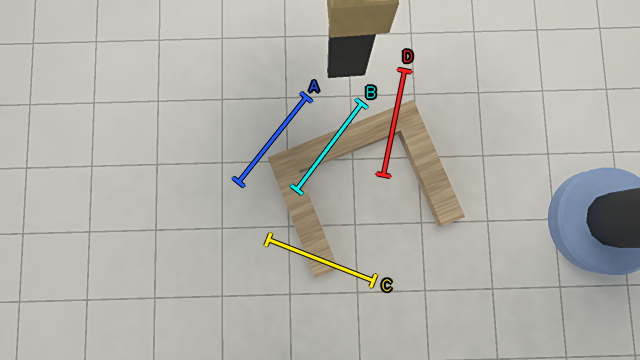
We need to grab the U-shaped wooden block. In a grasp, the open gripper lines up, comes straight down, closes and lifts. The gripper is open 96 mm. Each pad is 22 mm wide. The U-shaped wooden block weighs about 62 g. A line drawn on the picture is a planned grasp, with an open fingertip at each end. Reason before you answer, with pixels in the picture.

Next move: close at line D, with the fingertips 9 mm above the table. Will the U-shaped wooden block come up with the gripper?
Open fingertips: (383, 175) and (404, 70)
Way in: clear.
The fingers overlap it by 7 mm from their tips.
Width at the pads: 39 mm
Once gripped, the pads press on it about 10° from head-on.
Weight: about 62 g
Center of mass: (358, 173), 55 mm horizontally from the middle of where it's gripped
The pads can hold that.
Answer: Yes.
